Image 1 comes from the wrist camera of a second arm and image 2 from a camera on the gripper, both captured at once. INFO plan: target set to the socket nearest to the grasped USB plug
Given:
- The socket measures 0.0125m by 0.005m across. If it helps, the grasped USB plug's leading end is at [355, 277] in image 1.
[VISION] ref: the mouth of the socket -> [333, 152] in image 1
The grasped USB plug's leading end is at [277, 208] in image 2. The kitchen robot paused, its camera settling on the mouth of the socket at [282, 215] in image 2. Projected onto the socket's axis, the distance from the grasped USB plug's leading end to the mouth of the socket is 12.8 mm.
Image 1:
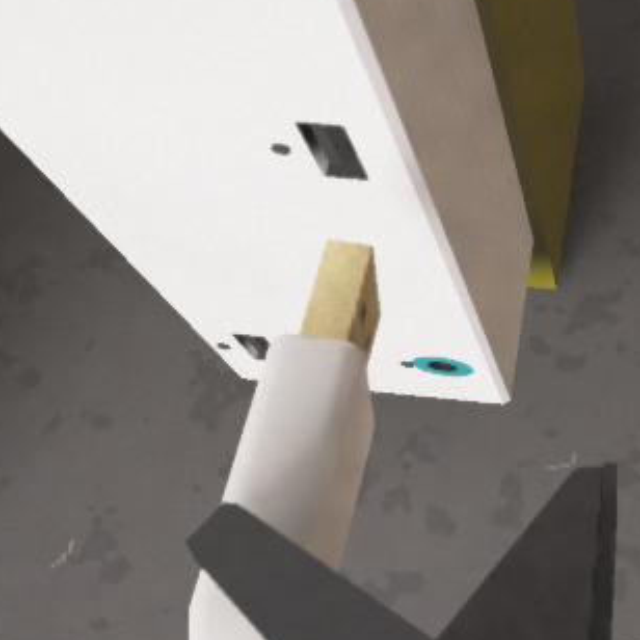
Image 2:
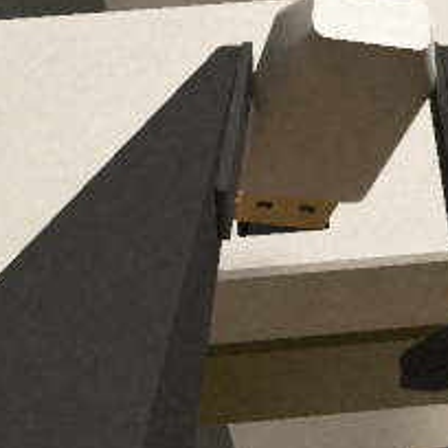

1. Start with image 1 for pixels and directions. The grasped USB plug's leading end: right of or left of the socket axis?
right
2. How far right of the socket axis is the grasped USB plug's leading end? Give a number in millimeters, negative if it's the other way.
+4.3
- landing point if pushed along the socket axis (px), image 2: [281, 246]
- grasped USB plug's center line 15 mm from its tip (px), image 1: [318, 409]
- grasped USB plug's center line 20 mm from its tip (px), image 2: [313, 134]
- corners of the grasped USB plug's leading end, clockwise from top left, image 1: [326, 236], [374, 244], [382, 314], [337, 307]
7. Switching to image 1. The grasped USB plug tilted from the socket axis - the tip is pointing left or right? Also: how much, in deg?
4.4 degrees right
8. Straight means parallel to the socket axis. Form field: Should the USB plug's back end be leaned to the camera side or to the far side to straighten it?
The back end should be leaned 13.6° to the far side.
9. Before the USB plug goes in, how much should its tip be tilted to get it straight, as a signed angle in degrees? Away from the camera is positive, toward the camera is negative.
-13.6°
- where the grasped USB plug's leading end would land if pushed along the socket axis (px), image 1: [377, 158]
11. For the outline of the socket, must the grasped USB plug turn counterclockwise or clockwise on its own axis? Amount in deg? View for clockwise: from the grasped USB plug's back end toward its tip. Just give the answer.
5.1 degrees counterclockwise
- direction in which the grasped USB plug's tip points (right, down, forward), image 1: [0.11, -0.84, 0.53]
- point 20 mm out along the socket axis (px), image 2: [276, 151]
